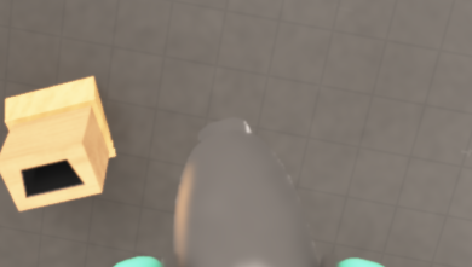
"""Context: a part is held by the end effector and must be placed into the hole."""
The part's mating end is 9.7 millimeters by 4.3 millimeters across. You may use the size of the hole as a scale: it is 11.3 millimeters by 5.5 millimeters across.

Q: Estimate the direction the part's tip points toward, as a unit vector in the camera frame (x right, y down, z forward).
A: [-0.04, -0.62, 0.78]

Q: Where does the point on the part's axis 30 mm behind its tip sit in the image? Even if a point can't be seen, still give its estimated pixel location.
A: (238, 225)

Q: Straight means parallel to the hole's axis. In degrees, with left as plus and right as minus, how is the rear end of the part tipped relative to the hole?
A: -3°

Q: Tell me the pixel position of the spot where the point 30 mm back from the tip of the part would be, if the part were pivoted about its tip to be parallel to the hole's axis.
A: (227, 226)

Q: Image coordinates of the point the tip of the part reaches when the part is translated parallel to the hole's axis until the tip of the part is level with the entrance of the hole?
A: (222, 122)

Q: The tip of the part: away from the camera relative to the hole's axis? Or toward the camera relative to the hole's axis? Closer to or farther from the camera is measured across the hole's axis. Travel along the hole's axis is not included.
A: toward

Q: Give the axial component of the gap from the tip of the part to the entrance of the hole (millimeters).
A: 1.6 mm

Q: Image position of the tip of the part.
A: (223, 126)

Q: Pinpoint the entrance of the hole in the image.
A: (49, 178)

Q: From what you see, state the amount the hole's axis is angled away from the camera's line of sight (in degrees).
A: 33°

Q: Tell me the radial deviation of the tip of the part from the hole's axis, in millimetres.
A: 33.2 mm
